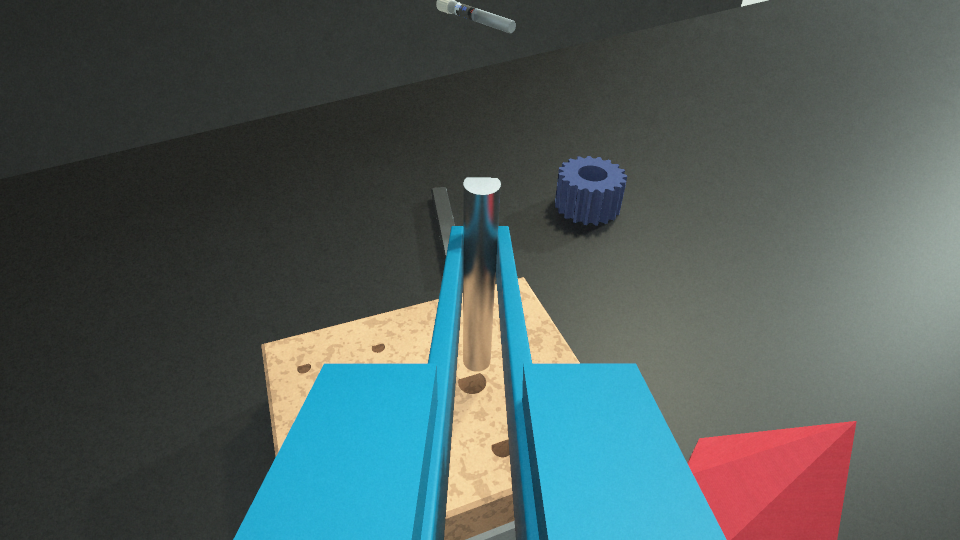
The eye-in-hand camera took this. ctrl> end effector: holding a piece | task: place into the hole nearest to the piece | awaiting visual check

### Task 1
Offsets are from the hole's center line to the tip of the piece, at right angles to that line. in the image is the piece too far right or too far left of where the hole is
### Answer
too far right
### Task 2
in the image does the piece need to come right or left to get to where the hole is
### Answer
left
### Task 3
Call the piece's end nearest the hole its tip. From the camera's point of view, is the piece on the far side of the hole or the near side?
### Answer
The far side
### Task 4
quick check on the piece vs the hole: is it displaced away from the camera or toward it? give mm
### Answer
away from the camera, 3.1 mm
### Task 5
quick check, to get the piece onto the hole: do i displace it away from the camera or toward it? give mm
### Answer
toward the camera, 3.1 mm
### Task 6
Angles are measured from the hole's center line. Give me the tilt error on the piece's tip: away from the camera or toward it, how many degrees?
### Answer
Away from the camera, 2.3°
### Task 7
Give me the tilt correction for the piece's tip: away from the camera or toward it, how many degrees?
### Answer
Toward the camera, 2.3°
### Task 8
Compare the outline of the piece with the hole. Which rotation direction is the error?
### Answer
Clockwise
